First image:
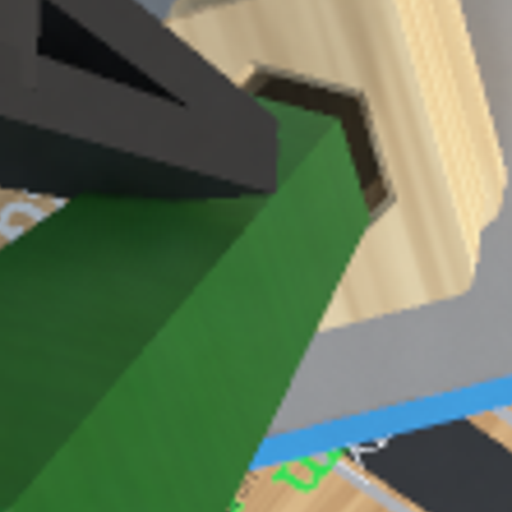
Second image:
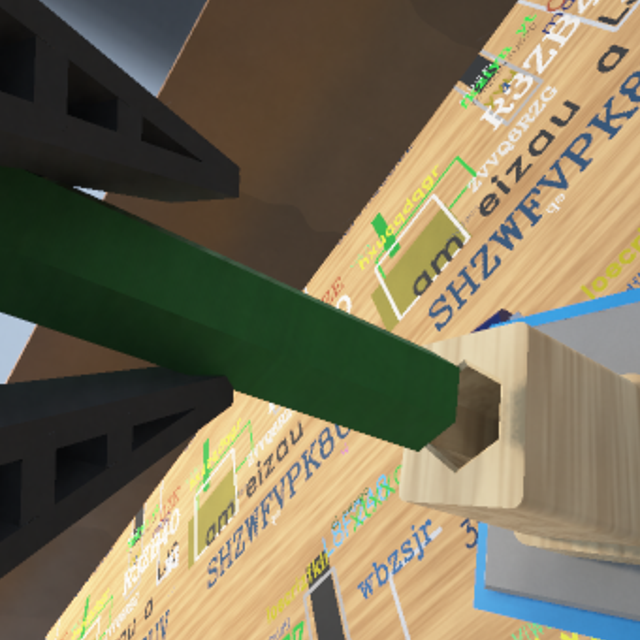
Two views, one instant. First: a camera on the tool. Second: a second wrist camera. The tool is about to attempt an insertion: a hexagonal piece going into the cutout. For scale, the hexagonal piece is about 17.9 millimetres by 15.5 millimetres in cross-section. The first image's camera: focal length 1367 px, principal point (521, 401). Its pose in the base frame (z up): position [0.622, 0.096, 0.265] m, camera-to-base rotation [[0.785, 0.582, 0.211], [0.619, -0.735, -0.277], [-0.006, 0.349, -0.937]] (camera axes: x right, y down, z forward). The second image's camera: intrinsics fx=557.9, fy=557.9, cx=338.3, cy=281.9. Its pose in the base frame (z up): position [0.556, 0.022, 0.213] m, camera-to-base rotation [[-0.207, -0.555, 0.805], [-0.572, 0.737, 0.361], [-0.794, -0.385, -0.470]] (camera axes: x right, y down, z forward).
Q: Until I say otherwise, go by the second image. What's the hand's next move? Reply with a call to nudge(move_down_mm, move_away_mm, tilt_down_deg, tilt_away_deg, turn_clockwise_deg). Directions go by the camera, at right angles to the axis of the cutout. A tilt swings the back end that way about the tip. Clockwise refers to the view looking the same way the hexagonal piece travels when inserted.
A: nudge(0.1, 0.1, 0, 0, 0)
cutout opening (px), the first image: (287, 171)
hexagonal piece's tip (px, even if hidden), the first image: (270, 190)
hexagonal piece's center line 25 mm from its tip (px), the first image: (206, 264)
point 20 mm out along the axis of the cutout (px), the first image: (245, 220)
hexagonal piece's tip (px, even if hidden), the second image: (428, 400)
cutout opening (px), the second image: (460, 413)
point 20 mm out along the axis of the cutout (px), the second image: (374, 380)
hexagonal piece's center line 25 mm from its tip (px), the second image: (309, 353)
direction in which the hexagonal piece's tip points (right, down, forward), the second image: [0.79, 0.39, 0.47]
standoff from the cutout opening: 8.1 mm
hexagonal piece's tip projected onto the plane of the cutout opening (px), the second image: (460, 413)
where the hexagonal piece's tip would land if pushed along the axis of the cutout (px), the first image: (286, 172)
